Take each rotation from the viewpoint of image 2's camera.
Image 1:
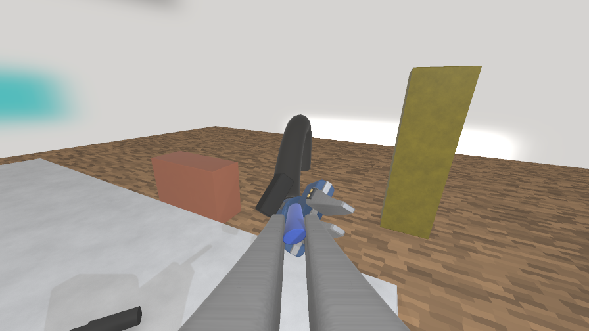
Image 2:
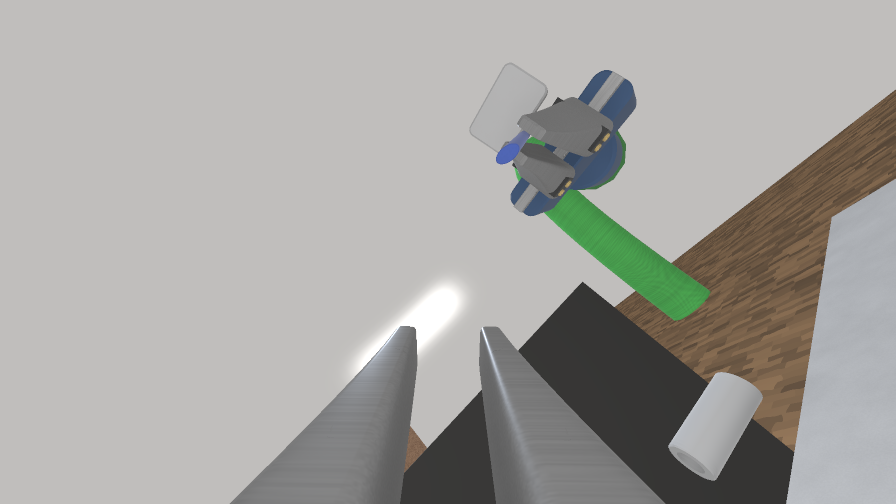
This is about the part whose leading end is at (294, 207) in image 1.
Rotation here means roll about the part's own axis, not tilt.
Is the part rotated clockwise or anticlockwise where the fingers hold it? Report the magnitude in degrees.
20° clockwise
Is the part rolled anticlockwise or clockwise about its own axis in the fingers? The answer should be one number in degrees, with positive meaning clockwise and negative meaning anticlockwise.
+20
